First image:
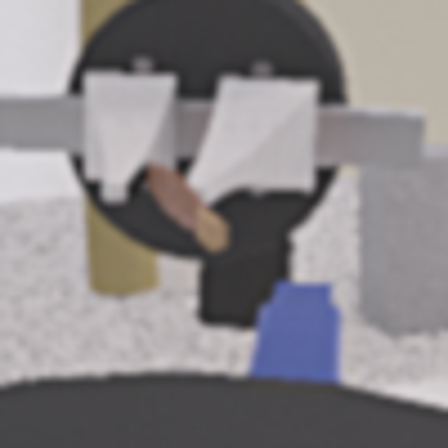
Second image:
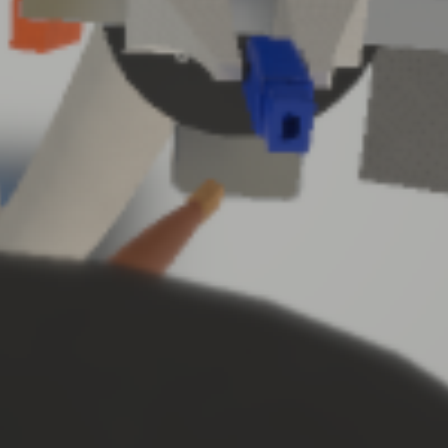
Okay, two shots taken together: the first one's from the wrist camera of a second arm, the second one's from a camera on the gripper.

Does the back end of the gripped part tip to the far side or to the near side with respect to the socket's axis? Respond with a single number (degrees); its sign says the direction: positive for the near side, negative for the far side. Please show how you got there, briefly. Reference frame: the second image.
Tip at (215, 193)
30 mm back along its center line: (157, 248)
If it were straight, that would be at (227, 279)
The difference has a component of 40.5 px to the near side
At about 6.04 px/mm, that's 40.5 / 6.04 = 6.7 mm
Its back end leans asin(6.7 / 30) = 13° that way, so its tip points to the far side
Final answer: 13
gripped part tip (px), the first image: (218, 235)
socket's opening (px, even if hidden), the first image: (306, 315)
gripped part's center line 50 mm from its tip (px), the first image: (169, 189)
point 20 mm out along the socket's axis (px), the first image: (312, 266)
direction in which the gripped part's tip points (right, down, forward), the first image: [0.35, 0.21, -0.91]
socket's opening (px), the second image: (291, 127)
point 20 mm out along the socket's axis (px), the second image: (306, 168)
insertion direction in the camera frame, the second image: [0.01, -0.34, 0.94]
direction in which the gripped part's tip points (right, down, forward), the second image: [0.35, -0.19, 0.92]
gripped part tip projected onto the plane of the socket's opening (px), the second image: (207, 140)
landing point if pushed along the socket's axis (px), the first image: (197, 291)
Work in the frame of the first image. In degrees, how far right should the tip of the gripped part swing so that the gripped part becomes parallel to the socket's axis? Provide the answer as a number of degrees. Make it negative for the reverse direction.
-18
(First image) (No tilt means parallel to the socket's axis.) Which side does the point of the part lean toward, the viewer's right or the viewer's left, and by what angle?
The viewer's right, 18°
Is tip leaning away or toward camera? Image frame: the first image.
toward
